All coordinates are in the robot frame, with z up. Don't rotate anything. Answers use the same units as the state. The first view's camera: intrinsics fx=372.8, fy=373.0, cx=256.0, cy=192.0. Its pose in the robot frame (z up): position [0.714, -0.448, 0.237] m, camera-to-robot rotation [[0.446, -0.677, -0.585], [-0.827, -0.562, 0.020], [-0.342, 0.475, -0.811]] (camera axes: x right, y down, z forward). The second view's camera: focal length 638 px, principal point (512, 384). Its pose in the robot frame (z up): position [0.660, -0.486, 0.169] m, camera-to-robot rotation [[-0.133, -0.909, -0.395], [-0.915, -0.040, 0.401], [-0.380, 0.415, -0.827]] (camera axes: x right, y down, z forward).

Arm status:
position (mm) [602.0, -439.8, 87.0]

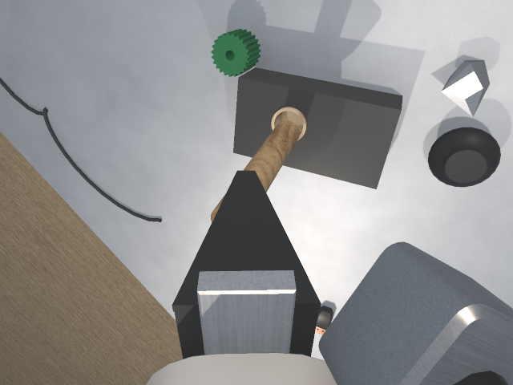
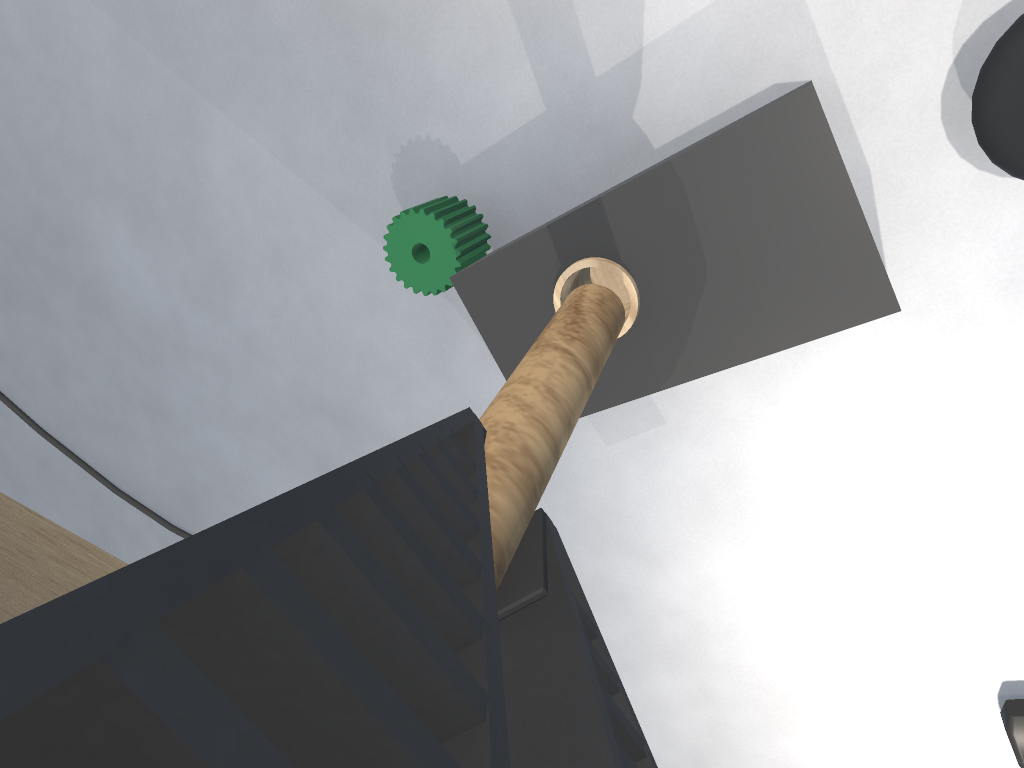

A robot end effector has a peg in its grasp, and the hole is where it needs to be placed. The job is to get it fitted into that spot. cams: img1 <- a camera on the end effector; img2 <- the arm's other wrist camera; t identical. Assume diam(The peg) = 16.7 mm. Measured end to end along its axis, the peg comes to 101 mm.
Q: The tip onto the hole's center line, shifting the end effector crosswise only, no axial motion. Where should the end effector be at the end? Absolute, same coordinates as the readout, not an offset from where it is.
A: [602.3, -437.7, 87.0]
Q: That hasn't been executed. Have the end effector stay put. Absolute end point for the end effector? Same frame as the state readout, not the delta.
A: [602.0, -439.8, 87.0]
